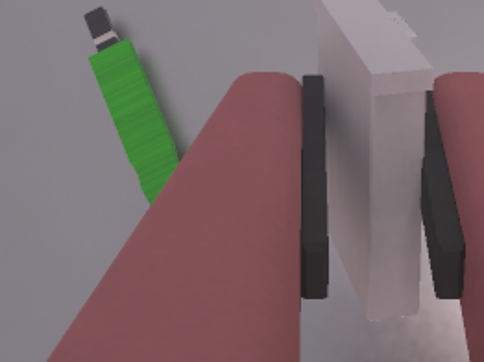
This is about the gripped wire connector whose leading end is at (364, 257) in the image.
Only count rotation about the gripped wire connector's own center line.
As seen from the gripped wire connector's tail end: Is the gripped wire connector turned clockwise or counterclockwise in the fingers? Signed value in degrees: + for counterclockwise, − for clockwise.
13
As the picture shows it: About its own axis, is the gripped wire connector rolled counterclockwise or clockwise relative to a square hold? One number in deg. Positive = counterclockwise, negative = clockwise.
13
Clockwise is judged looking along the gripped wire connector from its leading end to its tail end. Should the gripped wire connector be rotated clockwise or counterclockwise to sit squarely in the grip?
Counterclockwise
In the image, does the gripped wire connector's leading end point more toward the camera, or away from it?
Away
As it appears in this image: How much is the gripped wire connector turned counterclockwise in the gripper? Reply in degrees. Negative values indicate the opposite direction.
13
